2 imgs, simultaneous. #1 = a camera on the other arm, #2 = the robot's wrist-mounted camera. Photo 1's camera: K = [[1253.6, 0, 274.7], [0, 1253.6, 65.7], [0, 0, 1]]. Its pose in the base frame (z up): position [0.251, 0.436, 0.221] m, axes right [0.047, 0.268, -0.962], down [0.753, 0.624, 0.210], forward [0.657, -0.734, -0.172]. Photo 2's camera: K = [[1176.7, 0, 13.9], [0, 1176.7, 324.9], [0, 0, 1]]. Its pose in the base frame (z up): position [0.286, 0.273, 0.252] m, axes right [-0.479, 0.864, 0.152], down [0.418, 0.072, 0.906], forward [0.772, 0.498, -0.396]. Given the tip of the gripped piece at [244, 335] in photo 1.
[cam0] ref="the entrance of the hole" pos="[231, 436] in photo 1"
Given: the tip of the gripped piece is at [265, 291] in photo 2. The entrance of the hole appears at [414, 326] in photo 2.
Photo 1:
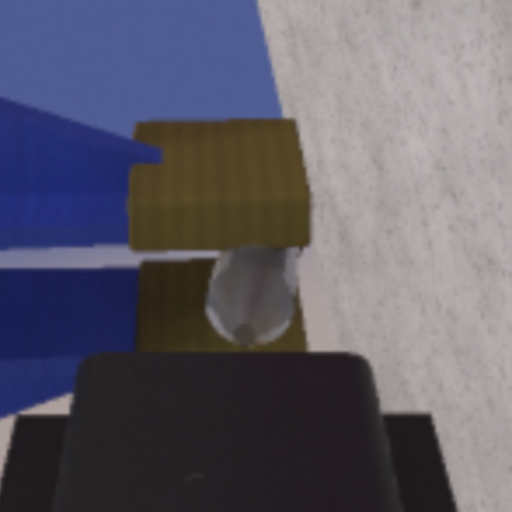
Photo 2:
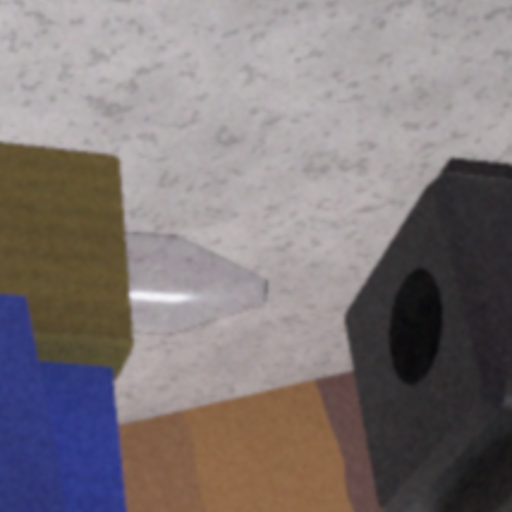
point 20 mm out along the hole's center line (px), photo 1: [228, 325]
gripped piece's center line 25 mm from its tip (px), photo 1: [258, 259]
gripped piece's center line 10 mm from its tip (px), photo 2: [164, 284]
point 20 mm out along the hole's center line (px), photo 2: [222, 309]
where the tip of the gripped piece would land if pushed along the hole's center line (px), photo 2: [417, 305]
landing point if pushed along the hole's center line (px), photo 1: [248, 423]

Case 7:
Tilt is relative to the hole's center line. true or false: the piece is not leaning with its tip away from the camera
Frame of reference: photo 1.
true

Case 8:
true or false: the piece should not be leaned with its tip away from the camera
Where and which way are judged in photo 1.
false

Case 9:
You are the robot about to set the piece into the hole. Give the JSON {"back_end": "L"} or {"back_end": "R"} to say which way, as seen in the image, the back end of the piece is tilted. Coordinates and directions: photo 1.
{"back_end": "R"}

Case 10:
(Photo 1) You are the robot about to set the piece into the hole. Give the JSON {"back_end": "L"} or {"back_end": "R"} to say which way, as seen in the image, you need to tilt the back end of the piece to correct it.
{"back_end": "L"}

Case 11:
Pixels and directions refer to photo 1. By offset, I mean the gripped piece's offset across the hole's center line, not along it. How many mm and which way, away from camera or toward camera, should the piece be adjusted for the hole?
1.3 mm away from the camera.

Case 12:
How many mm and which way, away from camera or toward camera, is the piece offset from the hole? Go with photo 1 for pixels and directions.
1.3 mm toward the camera.
